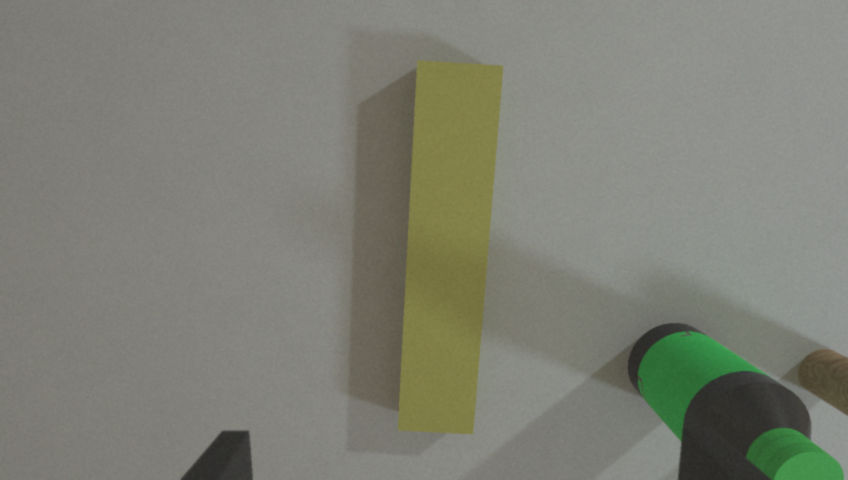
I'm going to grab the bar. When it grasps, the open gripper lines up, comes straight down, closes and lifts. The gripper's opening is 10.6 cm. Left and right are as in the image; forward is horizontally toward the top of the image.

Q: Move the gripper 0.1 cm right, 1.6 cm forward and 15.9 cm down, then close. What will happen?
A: It's held firmly, and lifts cleanly.

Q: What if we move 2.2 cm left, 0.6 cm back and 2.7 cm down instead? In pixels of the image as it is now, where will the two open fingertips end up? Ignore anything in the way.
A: [209, 426] and [558, 424]

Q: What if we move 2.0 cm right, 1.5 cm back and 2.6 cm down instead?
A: [347, 457] and [696, 454]

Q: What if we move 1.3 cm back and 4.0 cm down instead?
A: [294, 425] and [615, 422]

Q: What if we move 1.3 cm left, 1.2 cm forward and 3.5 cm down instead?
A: [244, 360] and [584, 358]
